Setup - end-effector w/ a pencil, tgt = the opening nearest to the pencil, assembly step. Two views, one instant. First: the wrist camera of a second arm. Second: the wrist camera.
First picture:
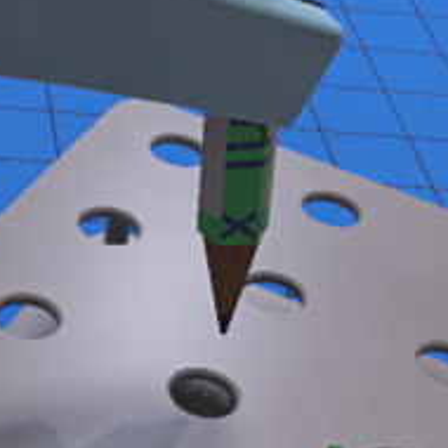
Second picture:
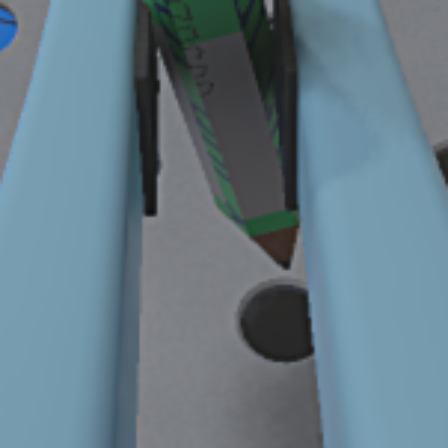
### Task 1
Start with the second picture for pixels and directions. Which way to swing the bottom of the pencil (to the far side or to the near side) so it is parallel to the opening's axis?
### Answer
near side
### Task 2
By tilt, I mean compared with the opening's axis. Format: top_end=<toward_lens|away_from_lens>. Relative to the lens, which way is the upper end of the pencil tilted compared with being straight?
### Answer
top_end=toward_lens
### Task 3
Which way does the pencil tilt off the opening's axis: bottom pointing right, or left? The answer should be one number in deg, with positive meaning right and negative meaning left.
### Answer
+8
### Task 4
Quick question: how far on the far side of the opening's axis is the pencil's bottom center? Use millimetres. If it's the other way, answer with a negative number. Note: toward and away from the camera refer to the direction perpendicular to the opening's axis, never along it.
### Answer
+0.2
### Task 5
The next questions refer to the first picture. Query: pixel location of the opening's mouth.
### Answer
(204,392)
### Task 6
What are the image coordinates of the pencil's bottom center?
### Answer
(223,332)
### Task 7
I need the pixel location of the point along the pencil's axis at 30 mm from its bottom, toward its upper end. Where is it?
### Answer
(240,134)
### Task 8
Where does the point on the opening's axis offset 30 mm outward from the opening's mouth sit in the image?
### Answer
(255,223)
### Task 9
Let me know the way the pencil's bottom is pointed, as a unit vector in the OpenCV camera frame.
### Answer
[0.03, 0.77, 0.63]
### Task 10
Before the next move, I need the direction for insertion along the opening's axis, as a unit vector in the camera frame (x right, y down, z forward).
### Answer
[-0.11, 0.70, 0.71]
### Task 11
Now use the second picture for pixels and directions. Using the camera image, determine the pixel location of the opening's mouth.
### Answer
(285,320)
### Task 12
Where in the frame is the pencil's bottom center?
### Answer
(286,266)
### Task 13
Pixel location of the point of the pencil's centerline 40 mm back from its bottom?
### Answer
(223,66)
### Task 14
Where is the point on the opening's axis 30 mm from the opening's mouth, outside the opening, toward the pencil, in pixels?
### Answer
(288,167)
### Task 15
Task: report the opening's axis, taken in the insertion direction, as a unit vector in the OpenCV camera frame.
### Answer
[0.03, 0.62, 0.78]
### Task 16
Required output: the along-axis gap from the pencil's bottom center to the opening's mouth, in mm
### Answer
11.3 mm
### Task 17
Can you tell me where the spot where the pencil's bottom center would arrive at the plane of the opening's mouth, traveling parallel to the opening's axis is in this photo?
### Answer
(284,318)
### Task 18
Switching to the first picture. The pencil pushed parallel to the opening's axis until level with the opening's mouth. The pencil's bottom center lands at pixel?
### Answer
(205,392)
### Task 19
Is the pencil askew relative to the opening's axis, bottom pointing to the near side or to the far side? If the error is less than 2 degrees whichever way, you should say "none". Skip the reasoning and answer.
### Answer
near side
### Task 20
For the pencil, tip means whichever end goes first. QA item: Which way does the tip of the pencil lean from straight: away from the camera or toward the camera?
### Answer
The tip leans 3° toward the camera.
